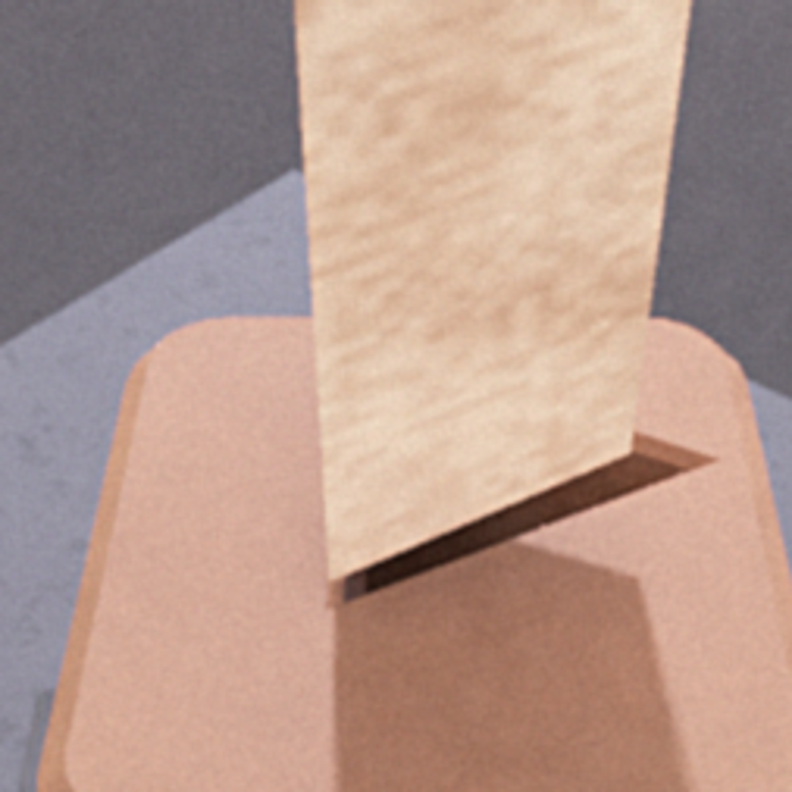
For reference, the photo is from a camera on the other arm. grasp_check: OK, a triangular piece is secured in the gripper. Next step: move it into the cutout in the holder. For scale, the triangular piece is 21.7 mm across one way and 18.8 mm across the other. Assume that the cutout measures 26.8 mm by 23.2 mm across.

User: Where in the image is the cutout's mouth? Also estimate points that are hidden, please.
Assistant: x=464, y=459
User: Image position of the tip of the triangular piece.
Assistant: x=430, y=456
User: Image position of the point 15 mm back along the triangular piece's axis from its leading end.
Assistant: x=432, y=246
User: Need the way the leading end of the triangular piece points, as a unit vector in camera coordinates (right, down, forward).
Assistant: [-0.01, 0.63, 0.78]
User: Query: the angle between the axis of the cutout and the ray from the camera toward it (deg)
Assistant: 53°
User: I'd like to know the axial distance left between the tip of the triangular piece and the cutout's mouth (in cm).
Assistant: 0.48 cm
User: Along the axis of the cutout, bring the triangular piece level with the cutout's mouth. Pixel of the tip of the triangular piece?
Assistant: x=430, y=516
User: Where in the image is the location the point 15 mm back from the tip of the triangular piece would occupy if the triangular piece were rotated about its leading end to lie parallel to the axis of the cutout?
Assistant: x=429, y=237
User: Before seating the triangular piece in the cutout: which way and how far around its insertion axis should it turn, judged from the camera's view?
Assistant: clockwise 2°
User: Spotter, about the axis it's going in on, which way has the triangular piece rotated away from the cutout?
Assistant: Counterclockwise
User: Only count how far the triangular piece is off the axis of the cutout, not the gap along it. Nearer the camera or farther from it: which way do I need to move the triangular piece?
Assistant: Farther from it.
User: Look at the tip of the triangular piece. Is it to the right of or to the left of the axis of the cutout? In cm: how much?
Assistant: left, 0.22 cm
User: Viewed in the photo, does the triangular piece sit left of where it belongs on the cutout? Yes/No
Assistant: Yes
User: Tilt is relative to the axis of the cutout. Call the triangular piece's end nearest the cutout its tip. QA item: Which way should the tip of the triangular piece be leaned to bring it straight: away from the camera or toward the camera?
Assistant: The tip should be leaned 3° toward the camera.
